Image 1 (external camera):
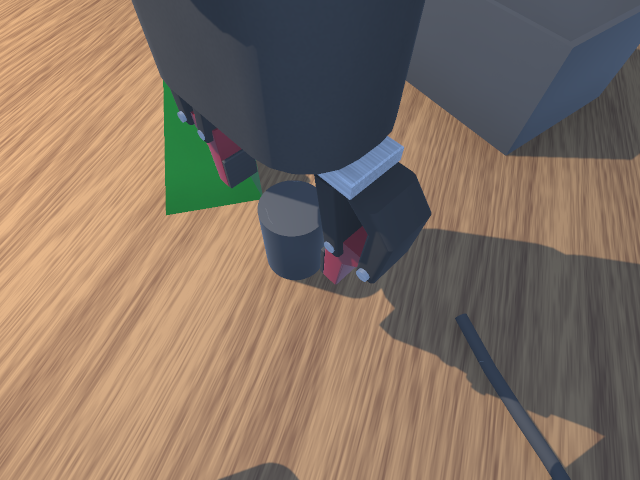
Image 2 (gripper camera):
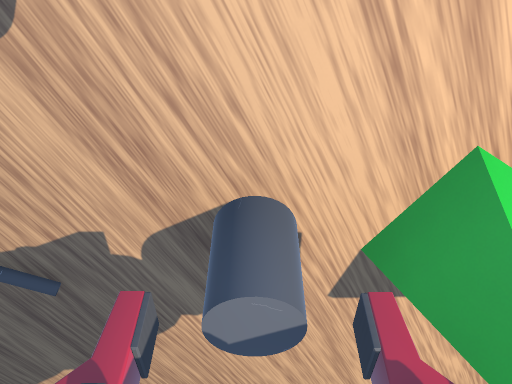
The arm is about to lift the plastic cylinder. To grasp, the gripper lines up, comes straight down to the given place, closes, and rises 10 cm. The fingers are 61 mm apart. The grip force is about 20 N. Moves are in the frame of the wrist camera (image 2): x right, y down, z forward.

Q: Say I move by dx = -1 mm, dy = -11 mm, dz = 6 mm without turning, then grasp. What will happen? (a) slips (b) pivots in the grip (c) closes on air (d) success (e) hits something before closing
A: d

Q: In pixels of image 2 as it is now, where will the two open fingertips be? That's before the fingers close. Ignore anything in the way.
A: [158, 268] and [349, 268]

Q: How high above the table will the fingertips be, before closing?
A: 27 mm
